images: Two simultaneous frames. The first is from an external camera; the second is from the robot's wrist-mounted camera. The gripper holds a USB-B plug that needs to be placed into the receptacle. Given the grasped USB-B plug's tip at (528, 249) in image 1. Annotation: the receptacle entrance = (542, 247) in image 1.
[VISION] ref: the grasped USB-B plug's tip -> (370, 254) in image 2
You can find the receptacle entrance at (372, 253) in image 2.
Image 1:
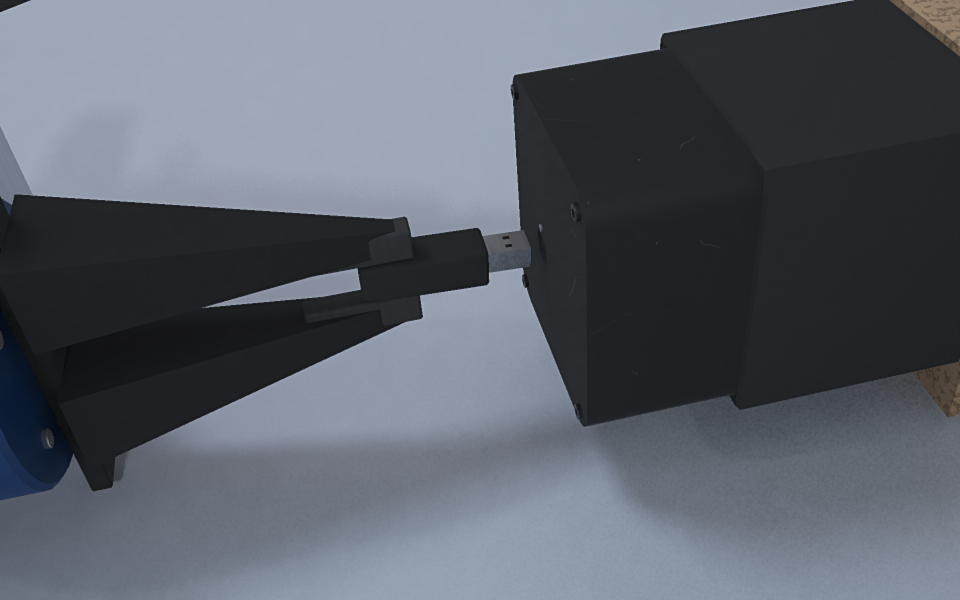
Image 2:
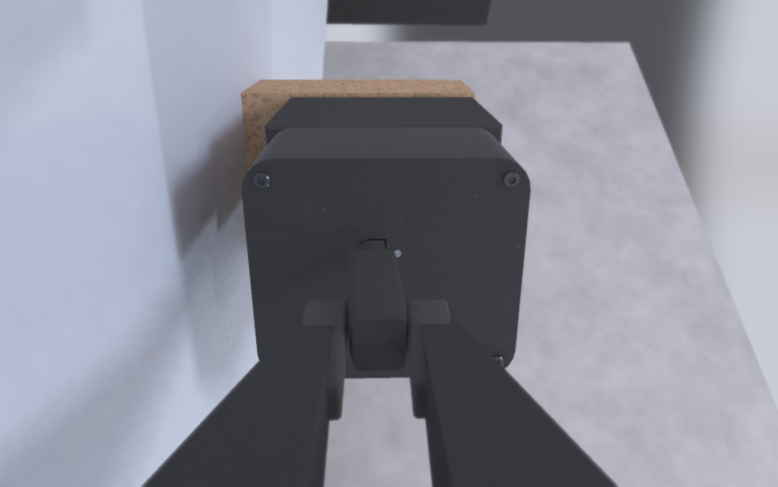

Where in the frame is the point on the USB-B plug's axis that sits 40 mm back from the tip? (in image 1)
(379, 271)

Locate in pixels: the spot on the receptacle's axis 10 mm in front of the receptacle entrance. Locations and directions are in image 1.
(505, 254)

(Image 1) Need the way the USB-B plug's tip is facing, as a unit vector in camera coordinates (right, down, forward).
[0.98, -0.15, 0.14]

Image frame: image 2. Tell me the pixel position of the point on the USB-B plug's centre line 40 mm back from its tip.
(378, 331)

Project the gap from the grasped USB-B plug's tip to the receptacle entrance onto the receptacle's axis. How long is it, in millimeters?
4 mm

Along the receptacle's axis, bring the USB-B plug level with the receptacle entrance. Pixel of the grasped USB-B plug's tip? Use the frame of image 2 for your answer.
(370, 249)

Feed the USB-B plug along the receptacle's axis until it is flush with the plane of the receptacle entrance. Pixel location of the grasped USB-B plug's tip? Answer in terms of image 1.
(541, 246)

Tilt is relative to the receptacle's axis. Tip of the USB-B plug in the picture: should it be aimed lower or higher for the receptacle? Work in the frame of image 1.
higher

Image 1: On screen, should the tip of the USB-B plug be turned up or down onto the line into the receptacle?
up

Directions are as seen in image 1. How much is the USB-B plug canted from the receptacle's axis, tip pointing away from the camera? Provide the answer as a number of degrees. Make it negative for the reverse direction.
1

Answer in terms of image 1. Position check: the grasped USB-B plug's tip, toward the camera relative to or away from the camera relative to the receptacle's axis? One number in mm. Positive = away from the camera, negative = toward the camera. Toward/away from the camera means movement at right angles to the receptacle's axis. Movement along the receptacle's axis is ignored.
1

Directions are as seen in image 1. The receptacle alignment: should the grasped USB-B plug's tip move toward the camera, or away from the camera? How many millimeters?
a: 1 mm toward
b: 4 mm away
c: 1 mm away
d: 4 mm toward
a

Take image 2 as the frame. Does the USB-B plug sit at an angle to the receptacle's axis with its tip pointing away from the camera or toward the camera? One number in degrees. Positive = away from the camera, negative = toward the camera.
1
